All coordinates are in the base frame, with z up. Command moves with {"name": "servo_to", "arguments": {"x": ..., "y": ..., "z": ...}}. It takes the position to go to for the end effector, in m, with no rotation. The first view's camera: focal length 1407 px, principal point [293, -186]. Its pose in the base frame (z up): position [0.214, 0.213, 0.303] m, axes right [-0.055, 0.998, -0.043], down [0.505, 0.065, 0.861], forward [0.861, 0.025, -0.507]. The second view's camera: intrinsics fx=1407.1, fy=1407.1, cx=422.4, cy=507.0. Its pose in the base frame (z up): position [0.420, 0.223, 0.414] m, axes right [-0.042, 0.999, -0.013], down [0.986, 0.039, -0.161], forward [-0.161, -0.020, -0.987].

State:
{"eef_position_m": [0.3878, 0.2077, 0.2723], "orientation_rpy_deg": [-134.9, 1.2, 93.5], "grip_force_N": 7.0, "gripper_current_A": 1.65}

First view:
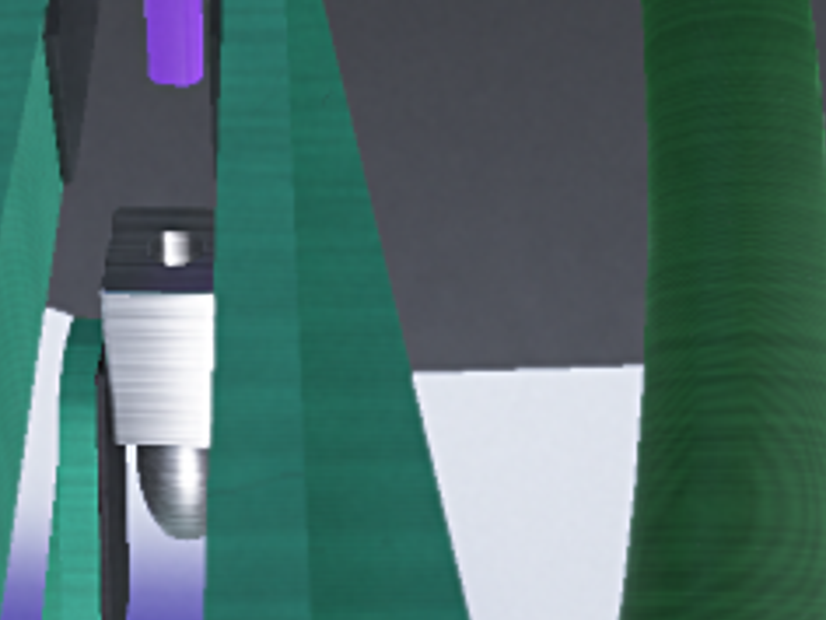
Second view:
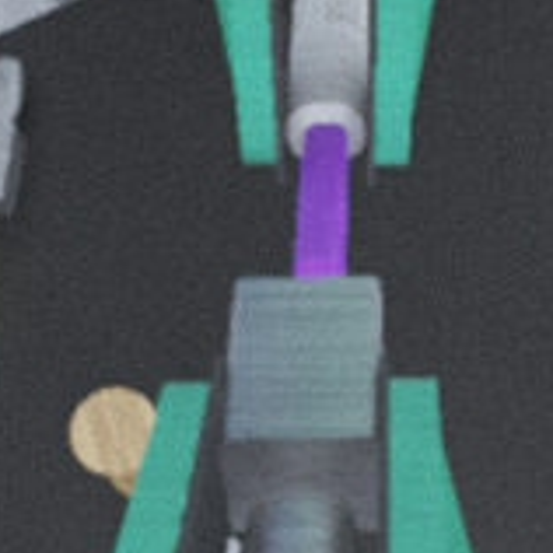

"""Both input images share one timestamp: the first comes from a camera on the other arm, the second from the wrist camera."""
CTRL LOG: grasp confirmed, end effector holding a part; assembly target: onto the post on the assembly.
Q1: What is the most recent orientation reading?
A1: [-134.9, 1.2, 93.5]
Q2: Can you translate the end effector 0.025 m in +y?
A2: {"name": "servo_to", "arguments": {"x": 0.3878, "y": 0.2327, "z": 0.2723}}
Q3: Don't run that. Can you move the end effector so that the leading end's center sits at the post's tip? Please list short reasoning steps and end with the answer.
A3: Now at [0.3878, 0.2077, 0.2723]
Move by [-0.0116, -0.0011, -0.0163]
x: 0.3878 - 0.0116 = 0.3762
y: 0.2077 - 0.0011 = 0.2066
z: 0.2723 - 0.0163 = 0.2560
Answer: {"name": "servo_to", "arguments": {"x": 0.3762, "y": 0.2066, "z": 0.2560}}
